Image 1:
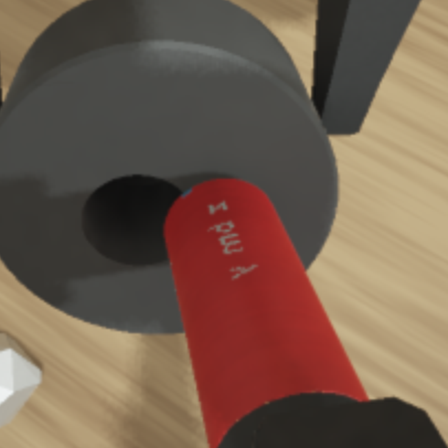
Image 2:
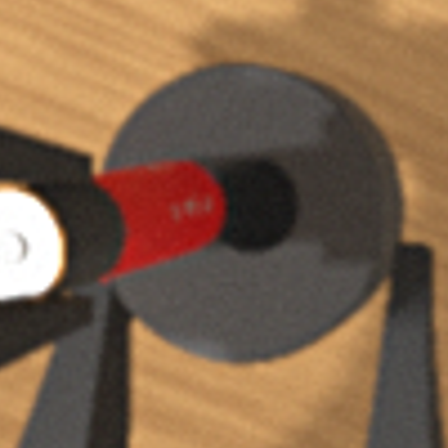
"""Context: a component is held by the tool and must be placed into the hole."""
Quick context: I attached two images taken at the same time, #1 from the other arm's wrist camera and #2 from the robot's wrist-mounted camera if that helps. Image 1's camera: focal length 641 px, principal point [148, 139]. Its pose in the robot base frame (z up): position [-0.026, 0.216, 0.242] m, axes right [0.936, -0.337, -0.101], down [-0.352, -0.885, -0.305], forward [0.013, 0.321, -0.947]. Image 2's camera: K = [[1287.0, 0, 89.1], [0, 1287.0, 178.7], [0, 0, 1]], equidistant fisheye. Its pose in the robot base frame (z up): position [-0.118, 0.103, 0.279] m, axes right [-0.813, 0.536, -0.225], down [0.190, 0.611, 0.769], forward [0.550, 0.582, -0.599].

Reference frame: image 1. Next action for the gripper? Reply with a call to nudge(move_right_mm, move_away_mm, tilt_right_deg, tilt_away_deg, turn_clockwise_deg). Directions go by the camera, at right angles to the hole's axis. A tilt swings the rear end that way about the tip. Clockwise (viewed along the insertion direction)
nudge(-10.5, 0.6, -6, 4, 0)
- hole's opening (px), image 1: [138, 222]
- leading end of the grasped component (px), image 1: [219, 225]
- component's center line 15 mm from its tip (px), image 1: [247, 304]
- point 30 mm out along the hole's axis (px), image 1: [132, 426]
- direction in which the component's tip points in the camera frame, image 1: [-0.10, -0.45, 0.89]
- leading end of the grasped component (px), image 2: [182, 206]
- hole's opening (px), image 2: [251, 205]
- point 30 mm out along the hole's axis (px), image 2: [192, 214]
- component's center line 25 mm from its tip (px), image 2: [107, 224]
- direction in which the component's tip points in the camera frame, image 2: [0.48, -0.08, 0.88]
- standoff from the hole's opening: 0.002 m
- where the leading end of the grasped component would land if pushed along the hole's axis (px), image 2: [186, 205]
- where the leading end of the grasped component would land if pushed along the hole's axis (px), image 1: [217, 215]
